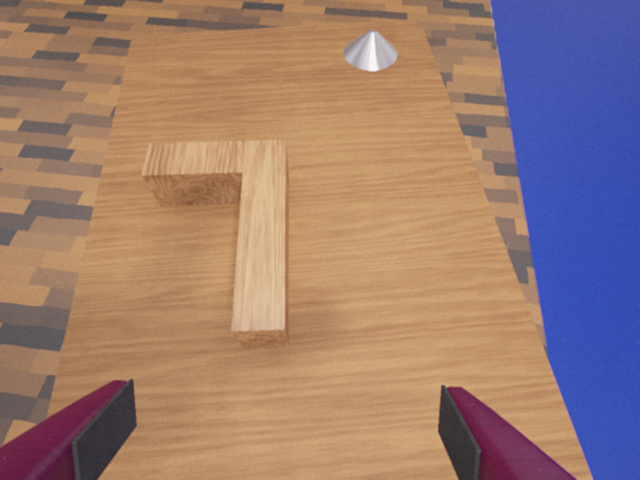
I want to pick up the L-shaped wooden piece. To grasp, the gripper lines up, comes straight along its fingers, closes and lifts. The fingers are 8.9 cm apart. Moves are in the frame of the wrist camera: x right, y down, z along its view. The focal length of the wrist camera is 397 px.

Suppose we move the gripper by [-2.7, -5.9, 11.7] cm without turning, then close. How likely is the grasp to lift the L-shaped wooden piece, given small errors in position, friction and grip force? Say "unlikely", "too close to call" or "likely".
too close to call
